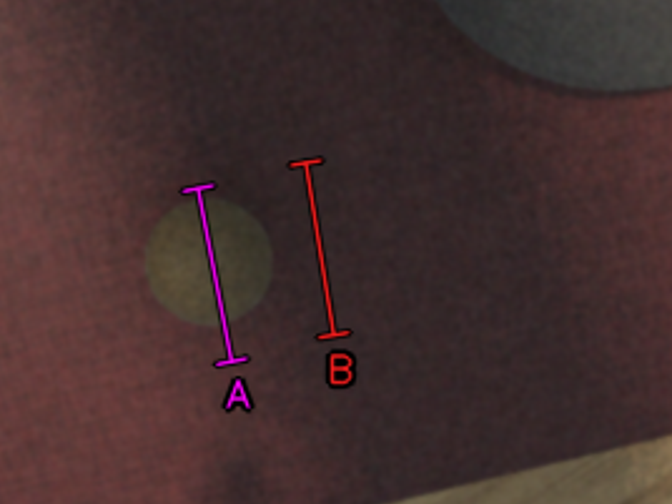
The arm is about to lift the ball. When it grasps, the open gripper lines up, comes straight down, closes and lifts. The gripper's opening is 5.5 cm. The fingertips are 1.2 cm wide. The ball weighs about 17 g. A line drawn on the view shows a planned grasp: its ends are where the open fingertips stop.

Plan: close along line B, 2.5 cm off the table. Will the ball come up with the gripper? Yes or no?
No
